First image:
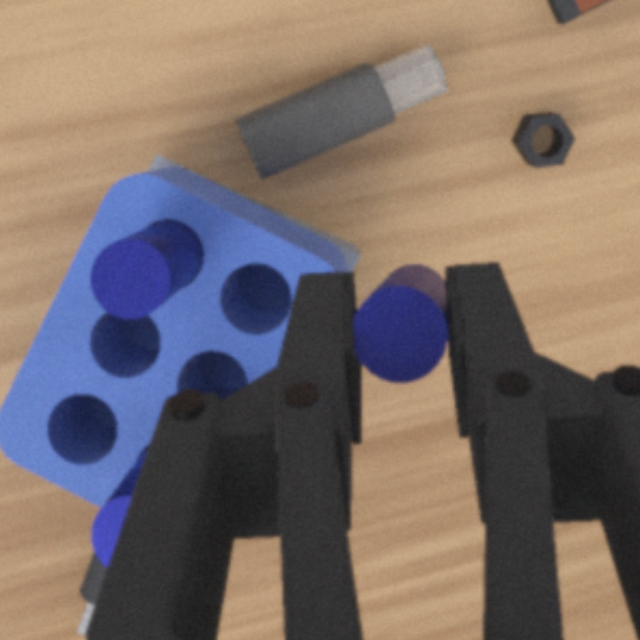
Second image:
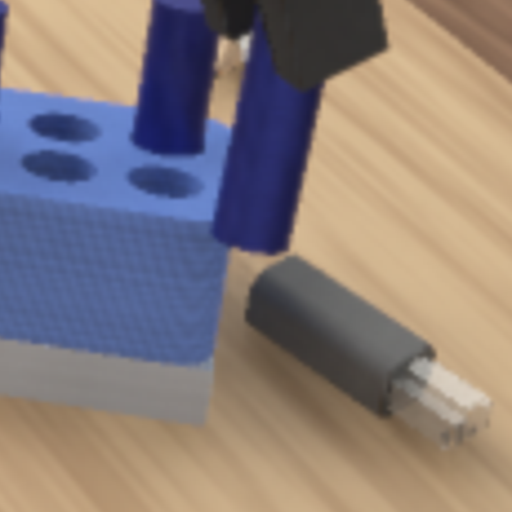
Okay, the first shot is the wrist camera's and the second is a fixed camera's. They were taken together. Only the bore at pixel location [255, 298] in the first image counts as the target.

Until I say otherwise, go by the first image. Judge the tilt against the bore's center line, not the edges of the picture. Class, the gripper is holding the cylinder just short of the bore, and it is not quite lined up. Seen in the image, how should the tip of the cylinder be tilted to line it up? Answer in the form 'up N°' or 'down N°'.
up 5°
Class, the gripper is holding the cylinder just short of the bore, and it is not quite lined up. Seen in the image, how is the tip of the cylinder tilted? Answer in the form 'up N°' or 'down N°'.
down 5°
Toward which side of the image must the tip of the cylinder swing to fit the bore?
Left
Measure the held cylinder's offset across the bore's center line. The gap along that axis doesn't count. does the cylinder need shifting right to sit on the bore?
no
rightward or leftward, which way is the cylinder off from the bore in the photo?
rightward
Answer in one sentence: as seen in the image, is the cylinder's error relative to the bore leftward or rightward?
Its error is rightward.
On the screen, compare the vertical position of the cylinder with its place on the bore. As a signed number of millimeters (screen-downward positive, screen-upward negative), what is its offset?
-0.8 mm
